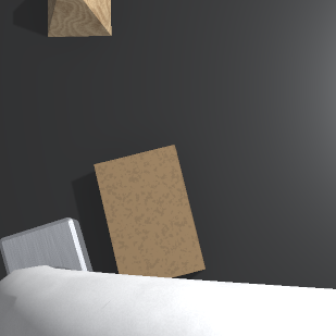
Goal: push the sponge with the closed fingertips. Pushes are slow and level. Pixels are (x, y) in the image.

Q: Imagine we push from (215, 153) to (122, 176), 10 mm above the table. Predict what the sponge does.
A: It slides, and turns counterclockwise by about 40° (seen from above).
